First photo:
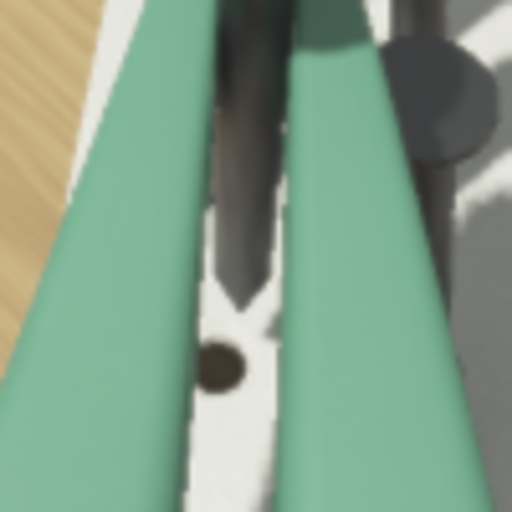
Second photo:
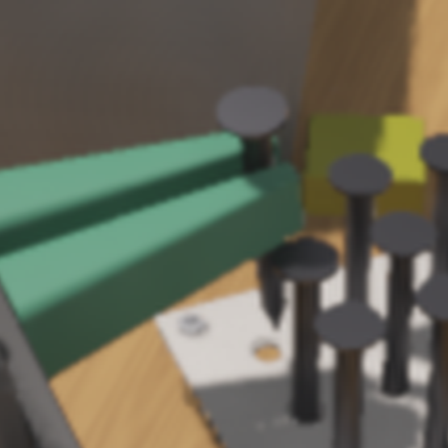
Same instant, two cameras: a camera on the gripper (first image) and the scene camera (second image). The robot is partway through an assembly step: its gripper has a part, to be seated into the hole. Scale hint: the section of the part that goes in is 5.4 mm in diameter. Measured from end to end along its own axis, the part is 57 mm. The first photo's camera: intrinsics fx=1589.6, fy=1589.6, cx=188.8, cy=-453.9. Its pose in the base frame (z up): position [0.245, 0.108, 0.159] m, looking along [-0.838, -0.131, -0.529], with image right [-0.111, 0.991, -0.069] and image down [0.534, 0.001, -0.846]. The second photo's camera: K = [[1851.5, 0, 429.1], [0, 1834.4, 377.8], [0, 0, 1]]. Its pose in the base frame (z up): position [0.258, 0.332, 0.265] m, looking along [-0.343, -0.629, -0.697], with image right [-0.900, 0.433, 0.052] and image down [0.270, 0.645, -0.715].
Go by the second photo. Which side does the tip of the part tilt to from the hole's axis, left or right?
Right
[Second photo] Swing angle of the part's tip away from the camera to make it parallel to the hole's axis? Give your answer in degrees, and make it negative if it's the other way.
-7
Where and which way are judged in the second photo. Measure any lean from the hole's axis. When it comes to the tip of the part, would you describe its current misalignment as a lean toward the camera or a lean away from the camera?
Away
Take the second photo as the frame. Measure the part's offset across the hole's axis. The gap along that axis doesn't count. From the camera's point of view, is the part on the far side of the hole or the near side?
The near side
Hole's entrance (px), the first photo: [217, 358]
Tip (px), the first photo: [240, 310]
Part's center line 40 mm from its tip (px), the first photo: [254, 48]
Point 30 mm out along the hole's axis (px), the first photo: [195, 145]
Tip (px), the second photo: [276, 331]
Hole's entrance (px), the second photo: [268, 348]
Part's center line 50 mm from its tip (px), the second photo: [255, 140]
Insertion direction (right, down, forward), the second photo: [-0.05, 0.71, 0.70]
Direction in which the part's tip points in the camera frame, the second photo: [0.01, 0.62, 0.78]
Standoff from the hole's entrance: 6.5 mm
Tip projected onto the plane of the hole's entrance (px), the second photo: [277, 355]
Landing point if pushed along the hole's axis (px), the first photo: [244, 352]
